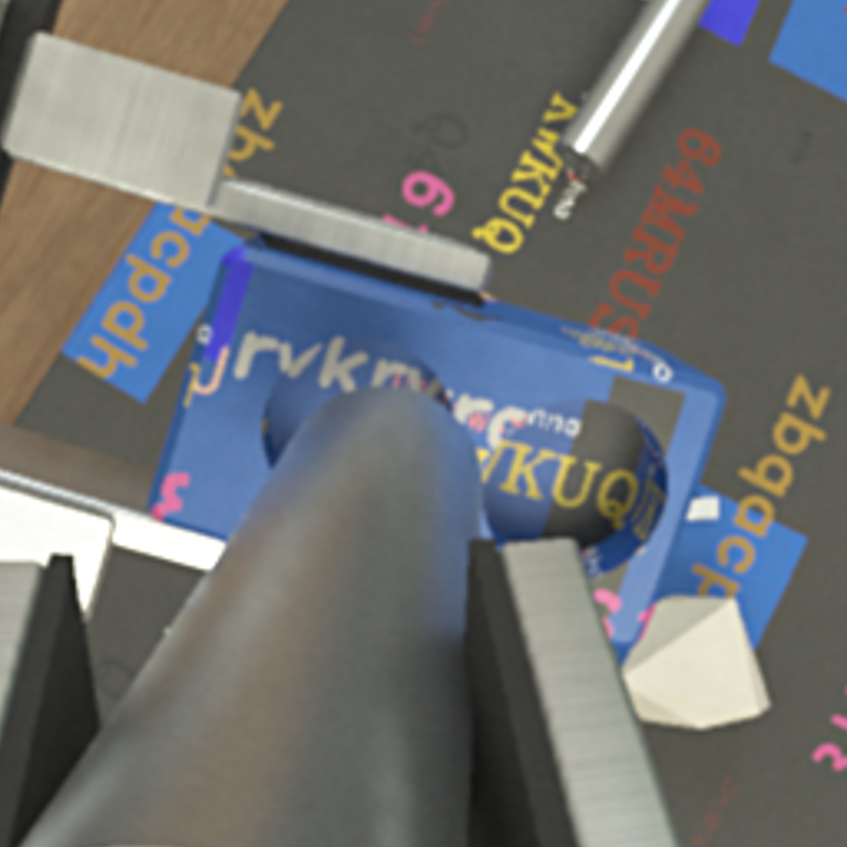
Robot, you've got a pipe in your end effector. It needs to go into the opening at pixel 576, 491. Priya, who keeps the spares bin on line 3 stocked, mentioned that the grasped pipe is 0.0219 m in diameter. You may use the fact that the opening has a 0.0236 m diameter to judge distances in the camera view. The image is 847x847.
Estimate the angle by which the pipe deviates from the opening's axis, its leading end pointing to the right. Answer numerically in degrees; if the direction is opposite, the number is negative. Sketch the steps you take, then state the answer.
Leading end at [382, 482]
50 mm back along its center line: [321, 674]
If it were straight, that would be at [392, 648]
The difference has a component of 71.0 px to the left
At about 14.17 px/mm, that's 71.0 / 14.17 = 5.0 mm
Its tail end leans asin(5.0 / 50) = 6° that way, so its leading end points to the right
Answer: 6
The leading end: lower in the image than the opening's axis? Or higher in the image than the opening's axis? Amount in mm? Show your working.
Leading end at [382, 482], opening at [576, 491]
Gap along the axis ≈ 17.3 mm
Pushed straight in, it lands at [379, 448]
Its miss has a component of 46.5 px toward the top of the picture
Scale that way ≈ 7.83 px/mm
Offset = 46.5 / 7.83 = 5.9 mm
Answer: higher, 5.9 mm
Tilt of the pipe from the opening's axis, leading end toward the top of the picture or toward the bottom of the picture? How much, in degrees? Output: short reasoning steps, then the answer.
Leading end at [382, 482]
50 mm back along its center line: [321, 674]
If it were straight, that would be at [392, 648]
The difference has a component of 28.0 px toward the bottom of the picture
At about 12.65 px/mm, that's 28.0 / 12.65 = 2.2 mm
Its tail end leans asin(2.2 / 50) = 3° that way, so its leading end points toward the top of the picture
Answer: up, 3°
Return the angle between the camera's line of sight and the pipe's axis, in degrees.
17°
